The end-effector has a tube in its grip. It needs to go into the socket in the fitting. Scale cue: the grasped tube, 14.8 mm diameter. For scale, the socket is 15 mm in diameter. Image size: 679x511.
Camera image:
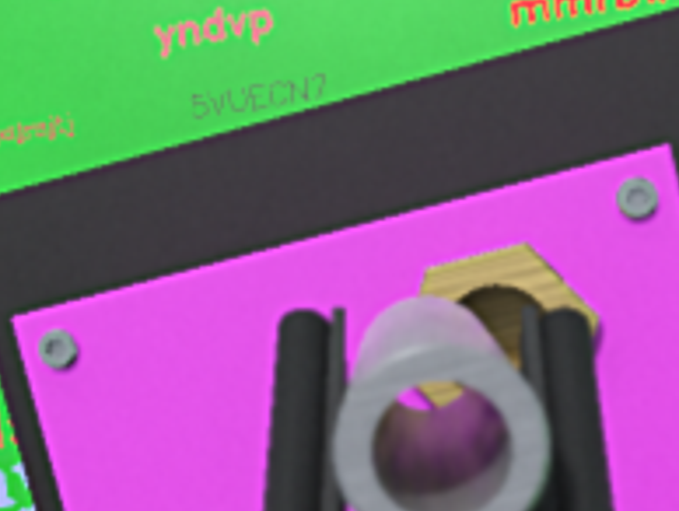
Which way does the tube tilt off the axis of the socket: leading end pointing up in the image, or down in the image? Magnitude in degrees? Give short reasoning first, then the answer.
Leading end at [426, 364]
50 mm back along its center line: [435, 415]
If it were straight, that would be at [369, 416]
The difference has a component of 0.8 px up in the image
At about 12.37 px/mm, that's 0.8 / 12.37 = 0.1 mm
Its rear end leans asin(0.1 / 50) = 0° that way
Final answer: 0°
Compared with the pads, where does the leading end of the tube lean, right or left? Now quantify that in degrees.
0°
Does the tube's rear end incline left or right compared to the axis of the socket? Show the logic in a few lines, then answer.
Leading end at [426, 364]
50 mm back along its center line: [435, 415]
If it were straight, that would be at [369, 416]
The difference has a component of 65.2 px right
At about 12.38 px/mm, that's 65.2 / 12.38 = 5.3 mm
Its rear end leans asin(5.3 / 50) = 6° that way, so its leading end points left
Final answer: right
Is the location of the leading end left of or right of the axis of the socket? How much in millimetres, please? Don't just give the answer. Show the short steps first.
Leading end at [426, 364], socket at [497, 343]
Gap along the axis ≈ 36.5 mm
Pushed straight in, it lands at [452, 340]
Its miss has a component of 45.3 px left
Scale that way ≈ 7.84 px/mm
Offset = 45.3 / 7.84 = 5.8 mm
Final answer: 5.8 mm left
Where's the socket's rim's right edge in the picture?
[556, 343]
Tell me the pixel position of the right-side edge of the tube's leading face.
[494, 364]
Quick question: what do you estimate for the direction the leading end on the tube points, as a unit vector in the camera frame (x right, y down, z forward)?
[0.02, -0.11, 0.99]
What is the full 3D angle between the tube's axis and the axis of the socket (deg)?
6
